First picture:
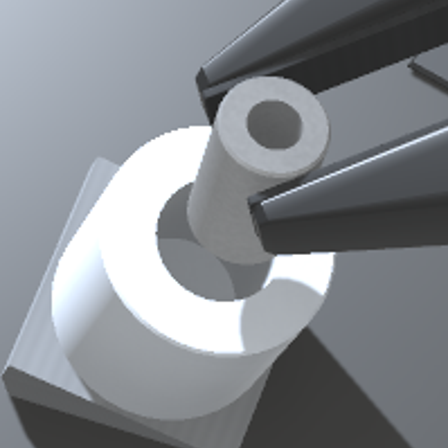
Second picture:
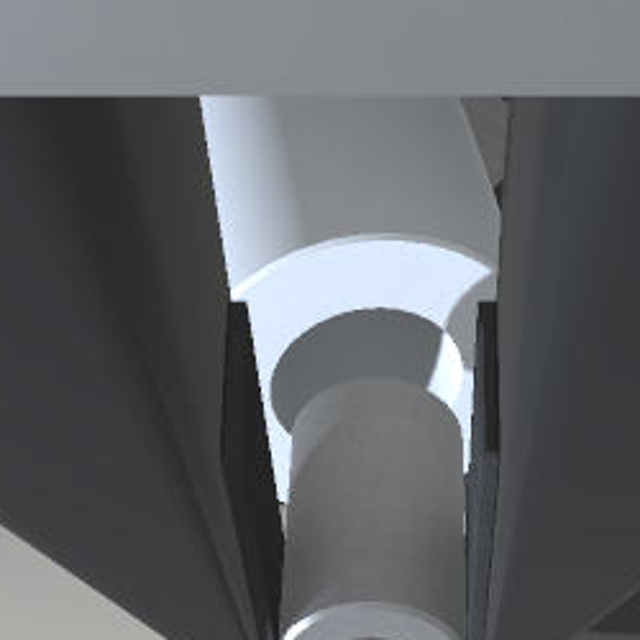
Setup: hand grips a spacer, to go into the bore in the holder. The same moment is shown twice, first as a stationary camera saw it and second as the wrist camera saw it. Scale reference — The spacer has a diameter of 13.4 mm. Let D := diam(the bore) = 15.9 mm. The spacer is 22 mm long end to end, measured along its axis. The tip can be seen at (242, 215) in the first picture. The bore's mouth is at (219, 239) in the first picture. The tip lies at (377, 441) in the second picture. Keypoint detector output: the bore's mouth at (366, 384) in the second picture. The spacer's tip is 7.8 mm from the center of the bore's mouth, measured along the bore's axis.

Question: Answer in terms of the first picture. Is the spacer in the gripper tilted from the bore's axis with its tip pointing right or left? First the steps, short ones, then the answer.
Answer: Tip at (242, 215)
20 mm back along its center line: (271, 135)
If it were straight, that would be at (283, 162)
The difference has a component of 13.0 px left
At about 8.46 px/mm, that's 13.0 / 8.46 = 1.5 mm
Its back end leans asin(1.5 / 20) = 4° that way, so its tip points right
Final answer: Right
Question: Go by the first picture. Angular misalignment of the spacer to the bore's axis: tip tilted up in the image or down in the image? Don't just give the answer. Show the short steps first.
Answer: Tip at (242, 215)
20 mm back along its center line: (271, 135)
If it were straight, that would be at (283, 162)
The difference has a component of 26.2 px up in the image
At about 8.13 px/mm, that's 26.2 / 8.13 = 3.2 mm
Its back end leans asin(3.2 / 20) = 9° that way, so its tip points down in the image
Final answer: Down
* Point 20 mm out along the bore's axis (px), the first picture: (260, 188)
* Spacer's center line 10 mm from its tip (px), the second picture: (375, 535)
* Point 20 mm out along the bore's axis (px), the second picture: (409, 563)
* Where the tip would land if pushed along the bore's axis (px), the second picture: (361, 375)
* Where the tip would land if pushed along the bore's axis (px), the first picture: (226, 234)
